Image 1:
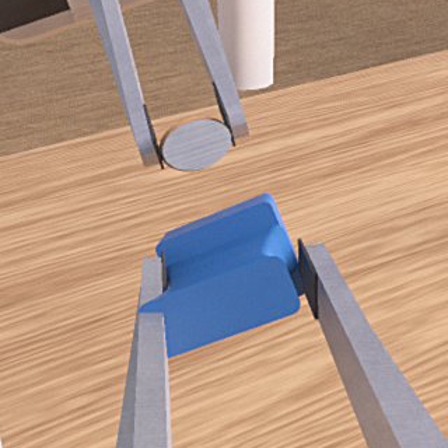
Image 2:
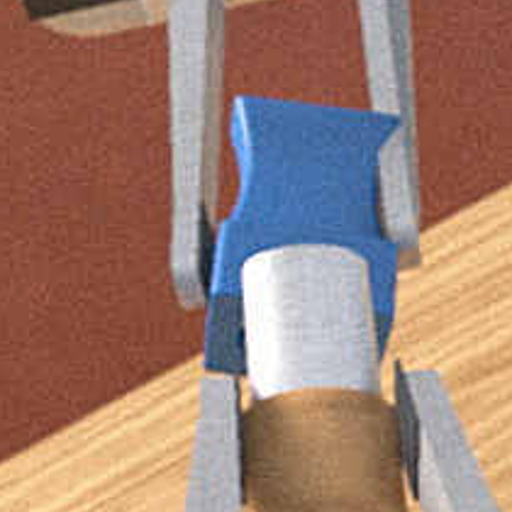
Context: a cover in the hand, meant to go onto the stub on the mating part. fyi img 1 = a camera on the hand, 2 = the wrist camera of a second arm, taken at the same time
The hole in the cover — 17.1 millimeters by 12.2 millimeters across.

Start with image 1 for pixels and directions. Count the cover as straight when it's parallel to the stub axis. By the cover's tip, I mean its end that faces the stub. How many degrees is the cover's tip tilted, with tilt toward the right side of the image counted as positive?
8°

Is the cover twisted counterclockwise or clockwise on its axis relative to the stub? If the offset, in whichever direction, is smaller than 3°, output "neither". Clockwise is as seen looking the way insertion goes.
Counterclockwise

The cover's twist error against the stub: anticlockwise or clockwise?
The twist error is anticlockwise.

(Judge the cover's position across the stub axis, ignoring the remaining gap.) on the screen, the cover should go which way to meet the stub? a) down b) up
b

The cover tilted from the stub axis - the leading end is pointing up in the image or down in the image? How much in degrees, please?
4° up

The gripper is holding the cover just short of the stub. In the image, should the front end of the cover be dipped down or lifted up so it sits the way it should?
down

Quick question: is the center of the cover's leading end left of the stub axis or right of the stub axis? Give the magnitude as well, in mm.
8.2 mm right

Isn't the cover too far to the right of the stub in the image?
Yes

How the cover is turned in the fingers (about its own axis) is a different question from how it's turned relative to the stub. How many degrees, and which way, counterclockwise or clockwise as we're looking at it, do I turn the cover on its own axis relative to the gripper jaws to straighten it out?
18 degrees clockwise

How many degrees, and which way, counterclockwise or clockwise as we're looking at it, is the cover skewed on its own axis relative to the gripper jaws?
18 degrees counterclockwise
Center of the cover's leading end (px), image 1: (233, 255)
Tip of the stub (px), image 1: (196, 145)
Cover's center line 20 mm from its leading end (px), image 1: (227, 276)
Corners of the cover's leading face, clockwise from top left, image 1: (162, 233), (270, 190), (306, 278), (198, 317)
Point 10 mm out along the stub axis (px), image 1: (198, 145)
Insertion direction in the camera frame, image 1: [0.07, -0.11, 0.99]
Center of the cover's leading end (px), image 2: (294, 345)
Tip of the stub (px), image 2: (304, 270)
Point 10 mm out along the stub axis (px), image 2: (298, 209)
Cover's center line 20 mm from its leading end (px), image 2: (304, 238)
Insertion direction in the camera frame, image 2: [0.01, 0.82, -0.58]
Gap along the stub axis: 5.3 mm
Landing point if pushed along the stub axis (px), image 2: (297, 376)
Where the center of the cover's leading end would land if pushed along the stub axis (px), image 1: (231, 252)

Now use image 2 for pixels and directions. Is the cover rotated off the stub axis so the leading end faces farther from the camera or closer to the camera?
Closer
